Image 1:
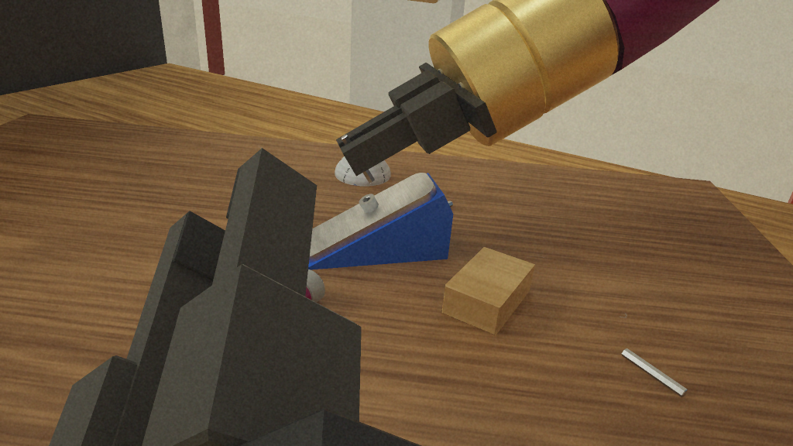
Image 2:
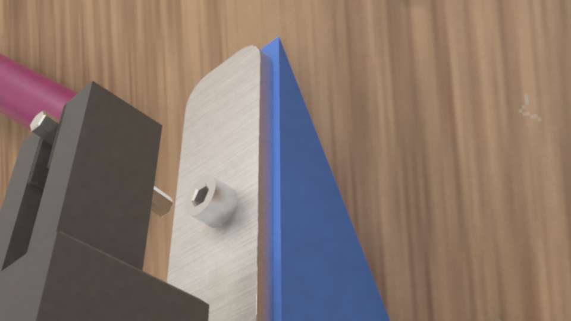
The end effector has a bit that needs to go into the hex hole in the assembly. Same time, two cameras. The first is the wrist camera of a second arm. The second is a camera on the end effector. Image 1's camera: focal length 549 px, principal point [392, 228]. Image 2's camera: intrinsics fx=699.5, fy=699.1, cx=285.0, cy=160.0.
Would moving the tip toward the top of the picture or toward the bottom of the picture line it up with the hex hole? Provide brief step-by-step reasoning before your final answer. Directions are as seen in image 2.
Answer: Tip at [166, 207], hex hole at [199, 195]
Gap along the axis ≈ 8.8 mm
Pushed straight in, it lands at [198, 225]
Its miss has a component of 26.9 px toward the bottom of the picture
Scale that way ≈ 4.61 px/mm
Offset = 26.9 / 4.61 = 5.8 mm
=> up
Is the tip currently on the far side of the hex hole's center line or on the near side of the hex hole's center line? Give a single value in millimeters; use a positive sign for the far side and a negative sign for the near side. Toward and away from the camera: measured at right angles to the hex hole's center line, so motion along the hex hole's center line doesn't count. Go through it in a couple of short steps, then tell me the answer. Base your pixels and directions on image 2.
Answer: Image 2: tip at [166, 207], hex hole at [199, 195]
Image 1: tip at [371, 181], hex hole at [366, 199]
Let g be the gap along the axis, d the offset away from image 2's camera, and s the offset downward in image 2
s ≈ 5.8 mm
In image 2 it looks 4.6 mm out along the axis: 0.86 g + 0.51 d - 0.01 s = 4.6
In image 1 it looks 7.7 mm out along the axis: 0.88 g - 0.33 d - 0.33 s = 7.7
Solving: g = 8.8 mm, d = -5.7 mm
=> -5.7
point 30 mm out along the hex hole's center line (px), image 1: [343, 159]
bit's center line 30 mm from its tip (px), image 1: [346, 139]
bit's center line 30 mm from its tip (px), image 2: [47, 127]
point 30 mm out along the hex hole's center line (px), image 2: [86, 129]
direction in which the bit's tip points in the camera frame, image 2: [0.63, 0.53, 0.57]
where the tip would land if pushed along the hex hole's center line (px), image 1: [378, 192]
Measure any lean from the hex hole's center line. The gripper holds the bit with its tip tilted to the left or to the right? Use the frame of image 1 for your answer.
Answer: The tip is tilted to the right.
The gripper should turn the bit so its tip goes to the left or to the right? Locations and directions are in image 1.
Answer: So the tip goes to the left.
